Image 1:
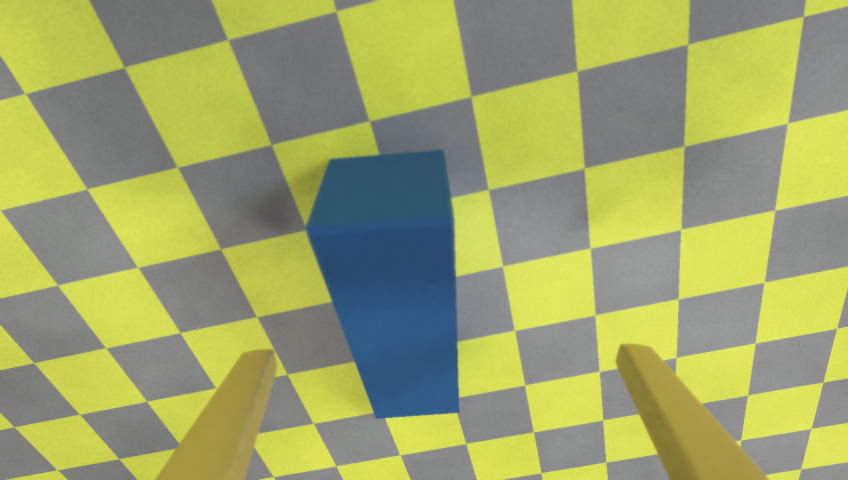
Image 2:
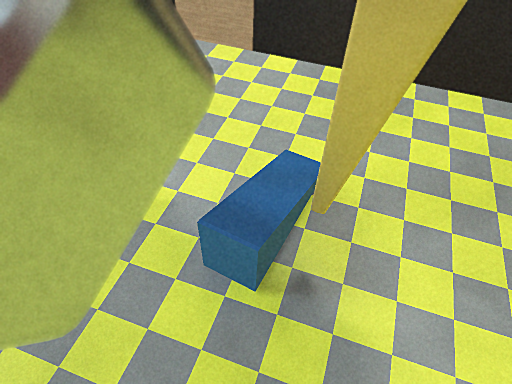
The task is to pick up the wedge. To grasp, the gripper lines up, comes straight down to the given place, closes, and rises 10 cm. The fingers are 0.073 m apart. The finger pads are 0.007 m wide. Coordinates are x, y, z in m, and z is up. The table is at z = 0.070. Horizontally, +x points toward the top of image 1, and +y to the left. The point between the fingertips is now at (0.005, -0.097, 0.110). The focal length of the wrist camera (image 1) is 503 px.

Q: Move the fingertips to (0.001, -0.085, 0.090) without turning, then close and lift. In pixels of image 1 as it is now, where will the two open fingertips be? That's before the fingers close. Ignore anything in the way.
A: (248, 311) and (539, 307)

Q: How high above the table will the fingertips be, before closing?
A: 0.020 m

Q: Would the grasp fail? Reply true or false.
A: false
